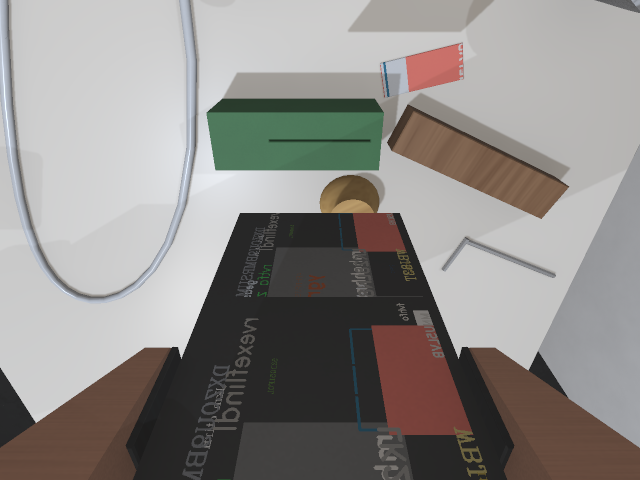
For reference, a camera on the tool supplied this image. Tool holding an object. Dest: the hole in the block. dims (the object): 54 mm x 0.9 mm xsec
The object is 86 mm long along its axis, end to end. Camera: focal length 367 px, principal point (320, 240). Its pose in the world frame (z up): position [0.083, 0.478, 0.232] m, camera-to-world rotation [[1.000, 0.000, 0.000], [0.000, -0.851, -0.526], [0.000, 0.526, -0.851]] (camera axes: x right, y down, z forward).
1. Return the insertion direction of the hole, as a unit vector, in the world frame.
[0.00, 0.00, -1.00]

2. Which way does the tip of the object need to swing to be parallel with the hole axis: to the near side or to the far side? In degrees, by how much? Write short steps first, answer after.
Tip at (319, 213)
50 mm back along its center line: (319, 317)
If it were straight, that would be at (319, 317)
The difference has a component of 0.3 px to the near side
At about 3.31 px/mm, that's 0.3 / 3.31 = 0.1 mm
Its rear end leans asin(0.1 / 50) = 0° that way
So: 0°

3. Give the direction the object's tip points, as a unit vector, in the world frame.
[0.00, 0.00, -1.00]

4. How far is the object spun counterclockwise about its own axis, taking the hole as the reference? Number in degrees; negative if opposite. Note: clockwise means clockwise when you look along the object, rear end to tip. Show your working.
Across its tip, its midline runs from (244, 213) to (395, 213)
Matched to the hole, that would run from (244, 213) to (395, 213)
So it's rolled about 0°
So: 0

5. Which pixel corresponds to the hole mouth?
(319, 140)

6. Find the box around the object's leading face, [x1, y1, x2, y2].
[244, 212, 395, 214]

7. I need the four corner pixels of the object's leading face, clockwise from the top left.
(244, 212), (395, 212), (395, 214), (244, 214)

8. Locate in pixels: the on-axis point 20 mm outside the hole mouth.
(319, 152)

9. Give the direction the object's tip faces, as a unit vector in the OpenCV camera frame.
[0.00, -0.52, 0.85]

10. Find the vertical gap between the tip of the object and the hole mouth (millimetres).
84.5

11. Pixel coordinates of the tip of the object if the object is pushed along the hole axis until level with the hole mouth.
(319, 140)

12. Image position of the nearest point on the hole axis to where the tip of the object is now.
(319, 214)
